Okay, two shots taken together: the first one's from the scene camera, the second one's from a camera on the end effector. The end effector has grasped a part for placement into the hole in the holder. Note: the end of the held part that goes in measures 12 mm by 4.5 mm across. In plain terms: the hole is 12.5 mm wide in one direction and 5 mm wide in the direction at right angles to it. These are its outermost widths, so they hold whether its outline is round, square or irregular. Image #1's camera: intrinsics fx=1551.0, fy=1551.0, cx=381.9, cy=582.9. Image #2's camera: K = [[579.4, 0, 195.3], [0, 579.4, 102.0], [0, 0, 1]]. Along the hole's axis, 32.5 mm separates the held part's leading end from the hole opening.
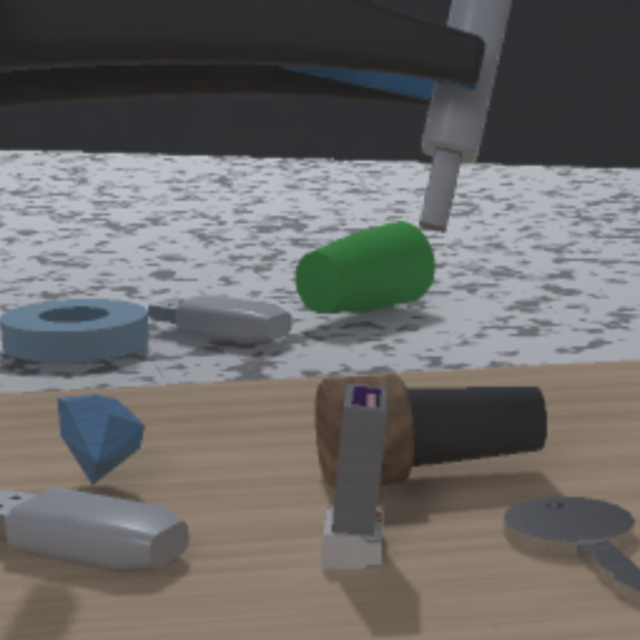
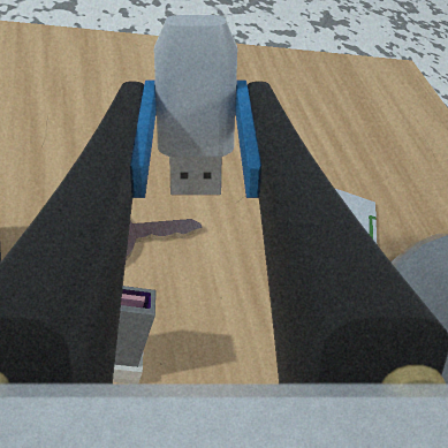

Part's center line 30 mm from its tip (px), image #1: (473, 42)
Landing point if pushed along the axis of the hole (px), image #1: (410, 417)
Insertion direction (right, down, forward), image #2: [-0.24, 0.81, 0.53]
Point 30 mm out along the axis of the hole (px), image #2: (150, 214)
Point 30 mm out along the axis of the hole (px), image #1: (384, 227)
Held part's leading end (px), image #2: (195, 189)
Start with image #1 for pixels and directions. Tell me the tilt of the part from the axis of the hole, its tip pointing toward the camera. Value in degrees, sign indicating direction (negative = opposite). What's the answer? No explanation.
14
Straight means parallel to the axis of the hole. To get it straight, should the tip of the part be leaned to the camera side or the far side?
Lean it 14° to the far side.
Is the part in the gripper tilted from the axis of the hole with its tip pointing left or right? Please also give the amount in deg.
Left, 6 deg
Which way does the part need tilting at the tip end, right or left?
Right
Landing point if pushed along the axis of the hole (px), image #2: (166, 278)
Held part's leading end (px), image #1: (432, 228)
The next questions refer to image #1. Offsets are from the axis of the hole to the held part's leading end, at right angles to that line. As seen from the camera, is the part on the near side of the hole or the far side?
near
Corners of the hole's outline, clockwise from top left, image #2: (103, 286), (151, 292), (150, 309), (101, 302)
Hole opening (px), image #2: (126, 297)
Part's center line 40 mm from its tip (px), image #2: (195, 32)
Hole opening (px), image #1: (366, 396)
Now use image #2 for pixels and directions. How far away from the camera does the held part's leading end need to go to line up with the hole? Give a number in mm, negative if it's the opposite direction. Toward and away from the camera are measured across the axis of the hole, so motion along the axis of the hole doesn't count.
-10
